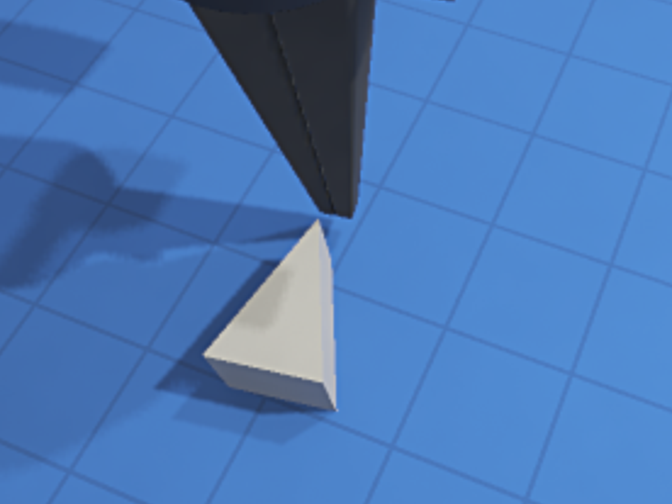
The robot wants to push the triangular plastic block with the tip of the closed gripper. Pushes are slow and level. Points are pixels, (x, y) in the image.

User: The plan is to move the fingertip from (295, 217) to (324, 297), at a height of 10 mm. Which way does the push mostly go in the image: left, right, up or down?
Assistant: down

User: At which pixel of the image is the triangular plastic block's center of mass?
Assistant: (291, 333)

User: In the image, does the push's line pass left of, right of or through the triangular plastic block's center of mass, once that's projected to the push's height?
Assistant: Right of it

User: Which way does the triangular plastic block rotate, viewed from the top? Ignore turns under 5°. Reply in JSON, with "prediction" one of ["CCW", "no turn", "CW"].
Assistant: {"prediction": "CW"}
